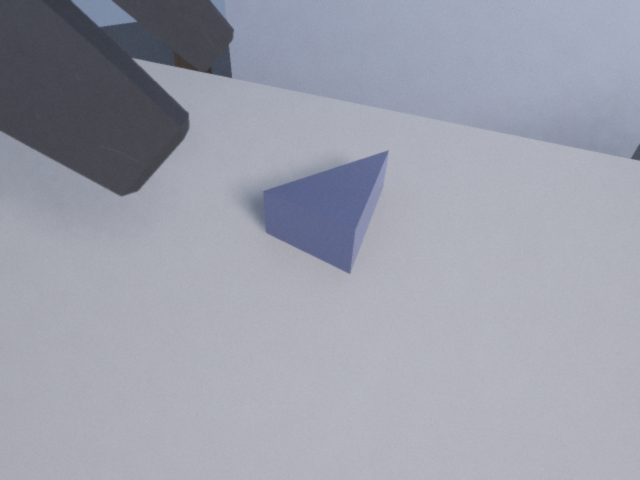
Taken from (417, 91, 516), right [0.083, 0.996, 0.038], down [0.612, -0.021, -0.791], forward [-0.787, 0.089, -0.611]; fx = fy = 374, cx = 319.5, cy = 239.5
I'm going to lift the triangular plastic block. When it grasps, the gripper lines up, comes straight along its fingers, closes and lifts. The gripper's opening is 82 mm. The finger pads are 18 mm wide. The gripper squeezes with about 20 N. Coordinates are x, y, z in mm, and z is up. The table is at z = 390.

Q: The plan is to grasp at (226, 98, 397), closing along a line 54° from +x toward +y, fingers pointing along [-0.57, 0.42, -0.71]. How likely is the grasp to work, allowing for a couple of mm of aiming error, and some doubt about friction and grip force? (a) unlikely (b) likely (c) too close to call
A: a
